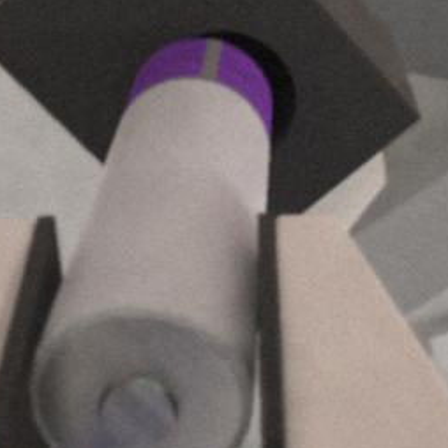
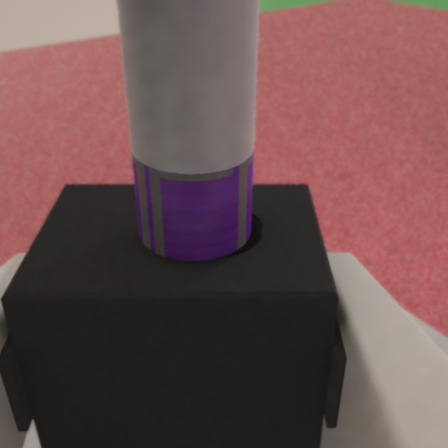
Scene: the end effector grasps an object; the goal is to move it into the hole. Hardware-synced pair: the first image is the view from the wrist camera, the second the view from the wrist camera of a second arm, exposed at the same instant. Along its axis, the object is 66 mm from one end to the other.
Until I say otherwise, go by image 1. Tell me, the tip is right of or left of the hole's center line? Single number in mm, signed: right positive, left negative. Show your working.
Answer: Tip at (201, 104), hole at (223, 102)
Gap along the axis ≈ 0.9 mm
Pushed straight in, it lands at (202, 102)
Its miss has a component of 21.0 px left
Scale that way ≈ 7.65 px/mm
Offset = 21.0 / 7.65 = 2.7 mm
So: -2.7
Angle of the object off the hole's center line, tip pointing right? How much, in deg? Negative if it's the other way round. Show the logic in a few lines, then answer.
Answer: Tip at (201, 104)
50 mm back along its center line: (160, 306)
If it were straight, that would be at (173, 286)
The difference has a component of 11.4 px left
At about 10.95 px/mm, that's 11.4 / 10.95 = 1.0 mm
Its tail end leans asin(1.0 / 50) = 1° that way, so its tip points right
So: 1
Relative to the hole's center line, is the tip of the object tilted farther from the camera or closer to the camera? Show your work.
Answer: Tip at (201, 104)
50 mm back along its center line: (160, 306)
If it were straight, that would be at (173, 286)
The difference has a component of 21.5 px farther from the camera
At about 9.56 px/mm, that's 21.5 / 9.56 = 2.2 mm
Its tail end leans asin(2.2 / 50) = 3° that way, so its tip points closer to the camera
So: Closer
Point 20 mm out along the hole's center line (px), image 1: (217, 159)
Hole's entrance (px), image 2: (207, 228)
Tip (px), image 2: (195, 230)
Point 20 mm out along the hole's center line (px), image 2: (204, 113)
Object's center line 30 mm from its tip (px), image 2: (190, 43)
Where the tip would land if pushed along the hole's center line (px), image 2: (195, 234)
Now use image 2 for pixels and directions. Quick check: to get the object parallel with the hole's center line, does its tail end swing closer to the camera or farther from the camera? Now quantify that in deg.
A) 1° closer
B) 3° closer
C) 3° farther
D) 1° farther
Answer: C
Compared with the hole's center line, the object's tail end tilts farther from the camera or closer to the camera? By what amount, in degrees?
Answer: Closer, 3°
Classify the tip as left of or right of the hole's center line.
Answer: Left
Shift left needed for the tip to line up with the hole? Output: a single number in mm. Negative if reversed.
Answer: -1.9
